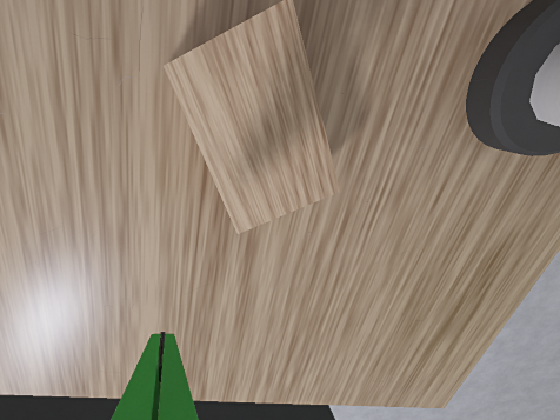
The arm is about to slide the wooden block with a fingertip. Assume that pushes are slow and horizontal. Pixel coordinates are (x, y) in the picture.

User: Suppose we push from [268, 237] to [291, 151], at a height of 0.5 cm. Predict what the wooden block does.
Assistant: It slides, and turns counterclockwise by about 20° (seen from above).
